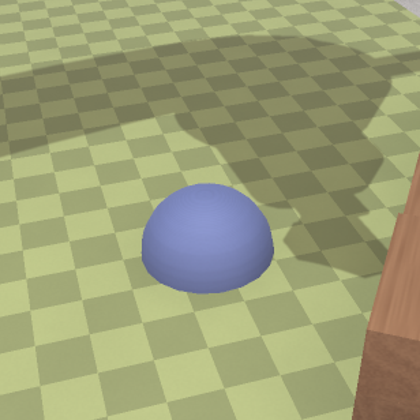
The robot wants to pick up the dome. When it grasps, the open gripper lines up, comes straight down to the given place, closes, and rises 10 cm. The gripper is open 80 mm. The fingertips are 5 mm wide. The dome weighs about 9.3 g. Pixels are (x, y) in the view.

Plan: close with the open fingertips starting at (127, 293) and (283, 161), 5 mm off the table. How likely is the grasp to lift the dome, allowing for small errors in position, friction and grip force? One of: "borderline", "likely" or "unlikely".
borderline
